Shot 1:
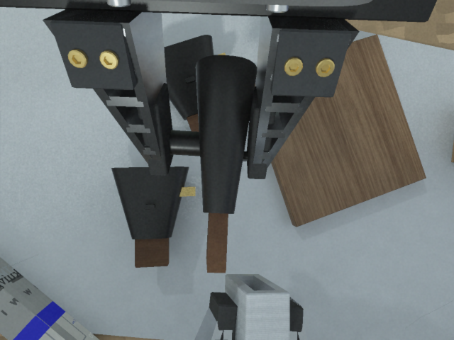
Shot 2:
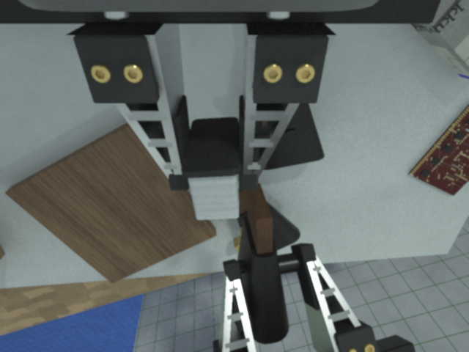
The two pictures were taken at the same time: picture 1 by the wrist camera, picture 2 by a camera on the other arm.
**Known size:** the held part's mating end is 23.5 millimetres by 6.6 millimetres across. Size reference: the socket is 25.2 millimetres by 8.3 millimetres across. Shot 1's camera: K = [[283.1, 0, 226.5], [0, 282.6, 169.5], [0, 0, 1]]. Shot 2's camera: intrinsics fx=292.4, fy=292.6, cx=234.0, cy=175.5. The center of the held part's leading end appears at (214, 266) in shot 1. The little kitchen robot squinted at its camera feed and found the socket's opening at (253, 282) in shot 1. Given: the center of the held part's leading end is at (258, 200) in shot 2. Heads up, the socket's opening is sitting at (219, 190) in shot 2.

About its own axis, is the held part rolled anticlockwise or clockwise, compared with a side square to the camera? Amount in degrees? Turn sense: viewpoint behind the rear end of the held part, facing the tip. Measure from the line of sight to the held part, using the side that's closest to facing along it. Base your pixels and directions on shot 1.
anticlockwise, 3 degrees
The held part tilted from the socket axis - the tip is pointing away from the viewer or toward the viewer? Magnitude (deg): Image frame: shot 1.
away, 1 degree
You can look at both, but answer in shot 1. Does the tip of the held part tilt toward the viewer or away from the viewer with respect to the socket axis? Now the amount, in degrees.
away, 1 degree
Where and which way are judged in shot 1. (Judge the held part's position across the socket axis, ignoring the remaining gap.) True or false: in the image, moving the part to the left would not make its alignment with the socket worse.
False
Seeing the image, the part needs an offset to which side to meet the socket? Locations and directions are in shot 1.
The right
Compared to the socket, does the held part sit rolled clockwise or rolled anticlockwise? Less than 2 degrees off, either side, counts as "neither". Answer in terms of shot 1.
clockwise
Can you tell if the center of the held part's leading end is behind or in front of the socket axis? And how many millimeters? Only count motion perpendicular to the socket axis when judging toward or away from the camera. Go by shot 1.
in front, 4.8 mm
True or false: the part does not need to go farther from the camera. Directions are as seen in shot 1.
False
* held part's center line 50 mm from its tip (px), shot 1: (220, 140)
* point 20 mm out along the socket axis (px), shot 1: (254, 230)
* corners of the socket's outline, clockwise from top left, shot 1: (235, 275), (253, 275), (276, 290), (254, 290)
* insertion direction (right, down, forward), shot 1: [-0.04, 0.99, -0.17]
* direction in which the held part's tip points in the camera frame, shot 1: [-0.04, 0.99, -0.14]
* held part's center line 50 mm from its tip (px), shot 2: (259, 270)
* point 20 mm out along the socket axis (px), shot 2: (223, 223)
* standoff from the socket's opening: 6.1 mm
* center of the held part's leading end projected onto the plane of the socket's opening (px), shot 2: (258, 189)
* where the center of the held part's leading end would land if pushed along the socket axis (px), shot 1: (214, 283)
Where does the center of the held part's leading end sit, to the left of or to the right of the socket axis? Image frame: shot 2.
right
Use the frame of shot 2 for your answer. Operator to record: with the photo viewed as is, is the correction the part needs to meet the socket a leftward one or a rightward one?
Leftward
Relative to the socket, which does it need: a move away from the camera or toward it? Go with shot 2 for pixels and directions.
away
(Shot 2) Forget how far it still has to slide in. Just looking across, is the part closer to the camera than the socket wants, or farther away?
closer
